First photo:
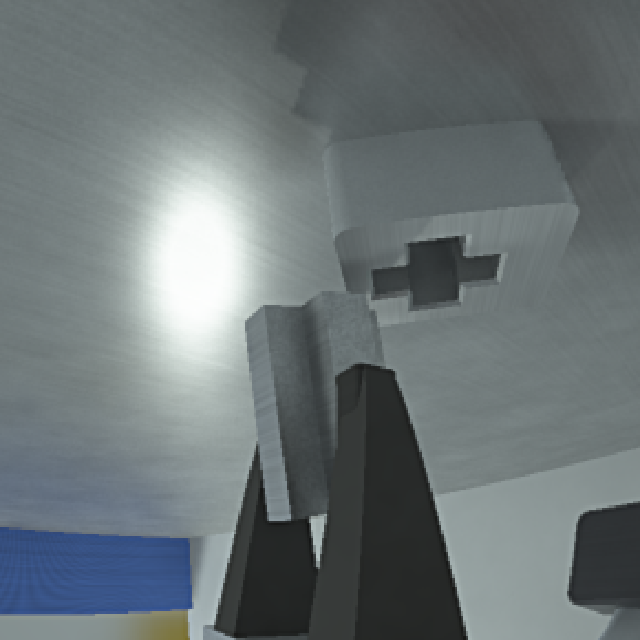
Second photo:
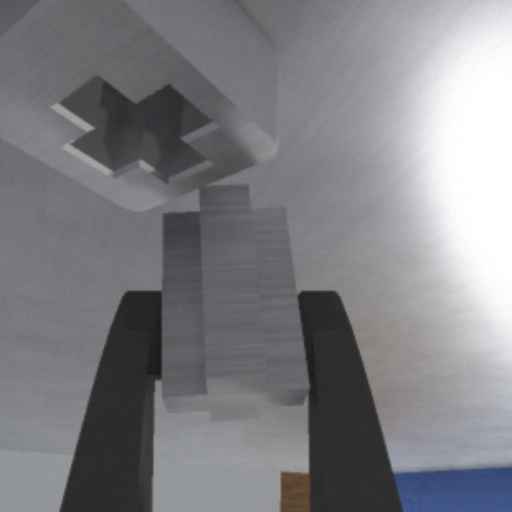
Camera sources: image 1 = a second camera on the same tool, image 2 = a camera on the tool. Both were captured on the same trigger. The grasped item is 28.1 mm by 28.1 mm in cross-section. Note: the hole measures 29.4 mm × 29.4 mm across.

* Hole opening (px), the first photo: [437, 277]
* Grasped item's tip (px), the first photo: [311, 315]
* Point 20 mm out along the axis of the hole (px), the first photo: [452, 358]
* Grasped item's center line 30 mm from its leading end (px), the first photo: [330, 449]
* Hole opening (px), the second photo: [137, 137]
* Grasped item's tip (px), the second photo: [224, 224]
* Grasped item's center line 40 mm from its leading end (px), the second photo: [234, 385]
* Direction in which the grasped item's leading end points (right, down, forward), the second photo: [-0.06, -0.88, 0.47]
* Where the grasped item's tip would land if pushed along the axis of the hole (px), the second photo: [225, 203]
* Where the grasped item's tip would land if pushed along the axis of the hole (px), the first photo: [309, 293]
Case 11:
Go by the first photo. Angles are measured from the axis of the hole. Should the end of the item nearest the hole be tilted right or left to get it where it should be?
right
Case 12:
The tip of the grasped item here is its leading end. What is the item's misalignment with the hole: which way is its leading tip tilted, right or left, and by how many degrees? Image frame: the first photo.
Left, 2 degrees
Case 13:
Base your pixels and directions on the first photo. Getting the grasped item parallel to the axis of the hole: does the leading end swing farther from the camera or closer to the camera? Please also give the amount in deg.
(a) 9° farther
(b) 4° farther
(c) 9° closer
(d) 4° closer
a
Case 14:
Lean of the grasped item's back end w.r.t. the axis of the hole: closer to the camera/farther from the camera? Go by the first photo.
Farther
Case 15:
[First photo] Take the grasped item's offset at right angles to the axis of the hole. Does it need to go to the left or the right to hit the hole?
right
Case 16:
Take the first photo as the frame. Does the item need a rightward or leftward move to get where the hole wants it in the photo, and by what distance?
Rightward, 29.3 mm
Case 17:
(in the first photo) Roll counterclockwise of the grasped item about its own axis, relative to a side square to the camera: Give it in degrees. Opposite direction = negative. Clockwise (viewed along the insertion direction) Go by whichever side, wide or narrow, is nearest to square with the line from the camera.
-31
